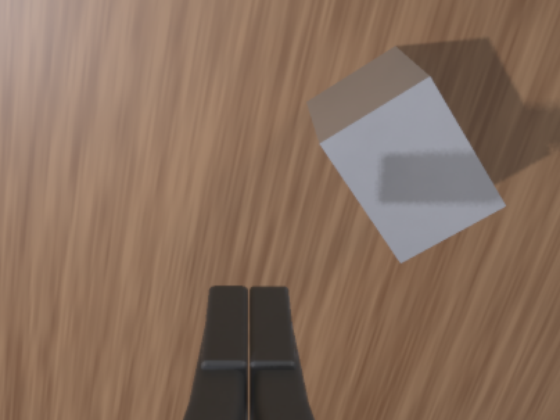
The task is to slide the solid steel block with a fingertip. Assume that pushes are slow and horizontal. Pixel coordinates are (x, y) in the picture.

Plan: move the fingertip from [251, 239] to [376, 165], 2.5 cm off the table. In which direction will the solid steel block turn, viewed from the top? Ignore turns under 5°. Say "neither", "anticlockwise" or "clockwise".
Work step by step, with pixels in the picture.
In the picture, it goes mostly right.
The center of mass is at [397, 149].
The push's line passes through the center of mass.
Pushing right, through the center of mass, slides it with almost no turn.
Answer: neither
